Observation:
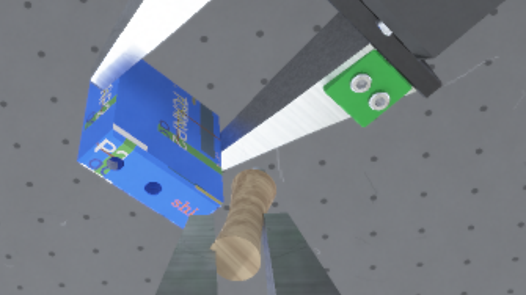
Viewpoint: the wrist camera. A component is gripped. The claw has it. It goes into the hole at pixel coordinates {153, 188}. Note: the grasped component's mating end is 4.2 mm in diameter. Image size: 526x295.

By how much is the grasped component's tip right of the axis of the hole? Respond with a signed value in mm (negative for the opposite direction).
24.4
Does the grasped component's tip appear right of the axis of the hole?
yes
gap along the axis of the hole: 20.6 mm
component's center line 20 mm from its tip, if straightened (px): [265, 244]
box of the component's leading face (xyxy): [248, 166, 267, 184]
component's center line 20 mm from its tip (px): [244, 223]
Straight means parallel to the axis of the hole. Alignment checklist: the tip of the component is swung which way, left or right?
right
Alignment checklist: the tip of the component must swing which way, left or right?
left
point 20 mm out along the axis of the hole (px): [150, 247]
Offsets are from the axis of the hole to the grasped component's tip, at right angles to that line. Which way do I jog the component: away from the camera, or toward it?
away
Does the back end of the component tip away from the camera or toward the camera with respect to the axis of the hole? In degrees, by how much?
14.8° toward
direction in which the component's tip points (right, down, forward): [0.21, -0.41, 0.89]
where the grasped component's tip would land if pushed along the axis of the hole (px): [251, 116]
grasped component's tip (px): [257, 175]
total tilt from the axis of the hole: 18.8°
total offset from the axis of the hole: 33.3 mm
